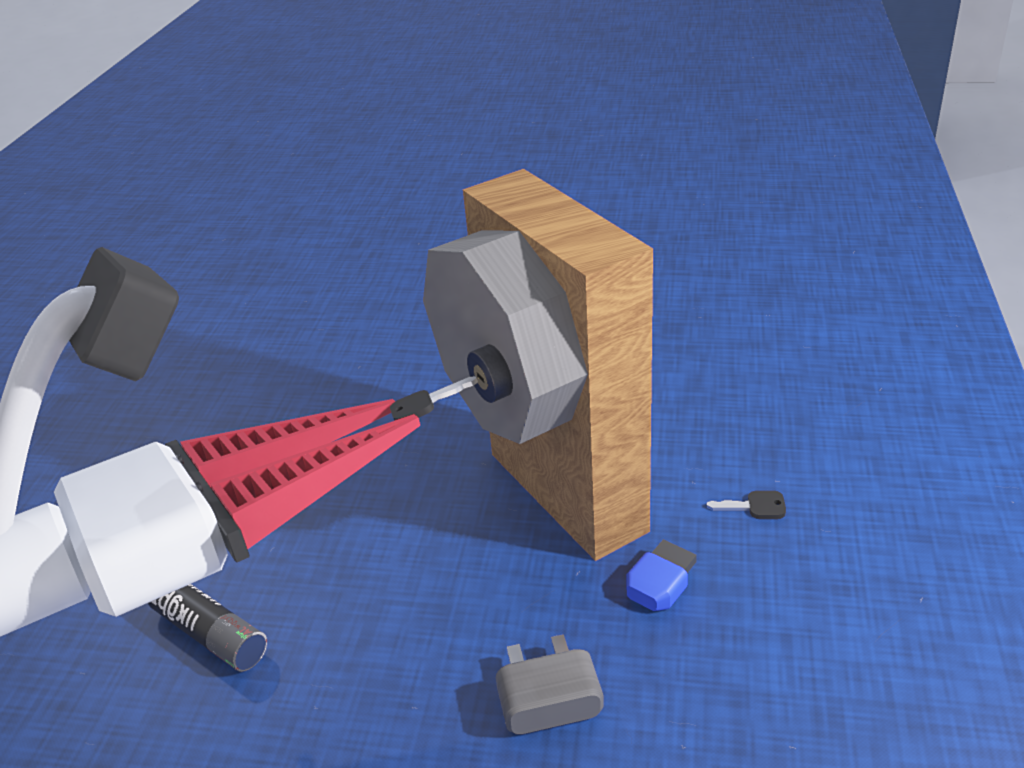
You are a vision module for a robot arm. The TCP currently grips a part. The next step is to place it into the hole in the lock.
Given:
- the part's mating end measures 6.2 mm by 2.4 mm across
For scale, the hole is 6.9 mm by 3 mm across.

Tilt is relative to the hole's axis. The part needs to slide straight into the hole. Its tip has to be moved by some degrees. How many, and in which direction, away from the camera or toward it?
19 degrees, away from the camera.
